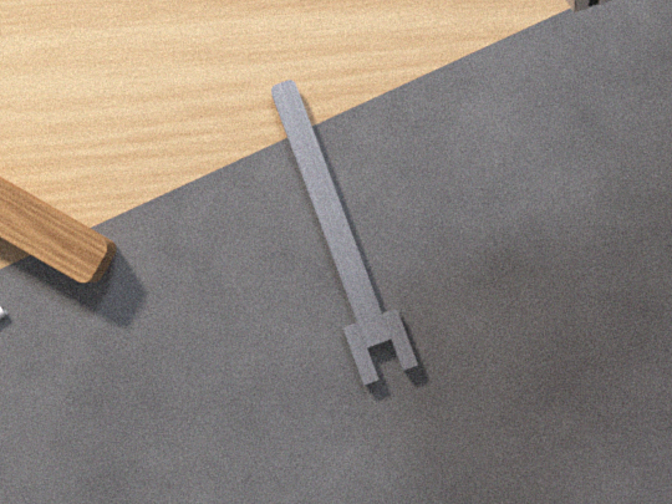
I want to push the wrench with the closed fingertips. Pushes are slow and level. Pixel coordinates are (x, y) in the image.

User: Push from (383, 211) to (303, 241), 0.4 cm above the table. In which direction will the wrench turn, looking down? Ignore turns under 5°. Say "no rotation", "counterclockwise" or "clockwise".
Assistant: counterclockwise

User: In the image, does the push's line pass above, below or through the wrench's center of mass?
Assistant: Above it

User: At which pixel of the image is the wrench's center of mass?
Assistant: (340, 242)

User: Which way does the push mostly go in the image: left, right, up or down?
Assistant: left
